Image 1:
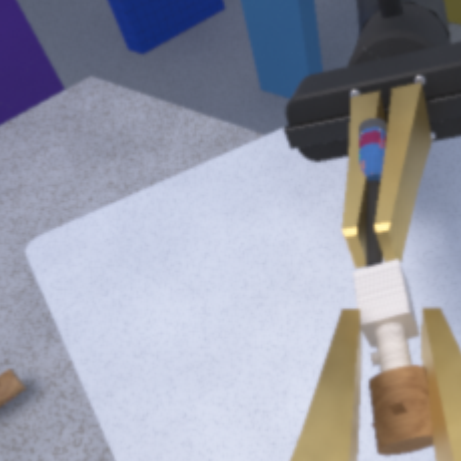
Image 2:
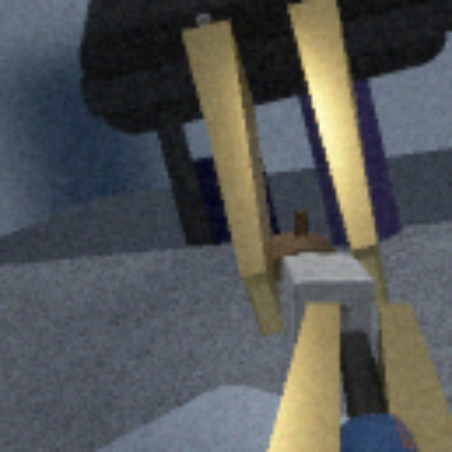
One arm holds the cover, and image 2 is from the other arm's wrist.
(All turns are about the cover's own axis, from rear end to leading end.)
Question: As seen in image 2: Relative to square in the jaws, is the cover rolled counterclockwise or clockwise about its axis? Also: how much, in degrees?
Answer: Clockwise, 15.0°
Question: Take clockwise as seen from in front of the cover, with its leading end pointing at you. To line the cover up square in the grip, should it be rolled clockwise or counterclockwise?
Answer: Counterclockwise
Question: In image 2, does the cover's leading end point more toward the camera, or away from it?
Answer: Toward
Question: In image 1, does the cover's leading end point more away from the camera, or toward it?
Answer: Away
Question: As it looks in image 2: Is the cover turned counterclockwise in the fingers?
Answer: No
